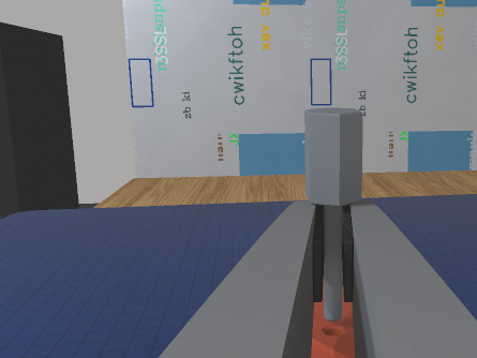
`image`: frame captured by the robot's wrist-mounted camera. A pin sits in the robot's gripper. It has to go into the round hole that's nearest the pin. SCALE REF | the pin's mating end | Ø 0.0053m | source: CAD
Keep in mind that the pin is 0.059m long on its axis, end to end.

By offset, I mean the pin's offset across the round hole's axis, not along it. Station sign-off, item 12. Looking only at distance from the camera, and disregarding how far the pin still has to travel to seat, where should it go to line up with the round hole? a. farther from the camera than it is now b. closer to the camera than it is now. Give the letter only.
b
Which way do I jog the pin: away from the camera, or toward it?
toward
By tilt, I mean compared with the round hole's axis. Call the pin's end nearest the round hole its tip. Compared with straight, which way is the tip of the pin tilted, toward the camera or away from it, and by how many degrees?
Away from the camera, 3°
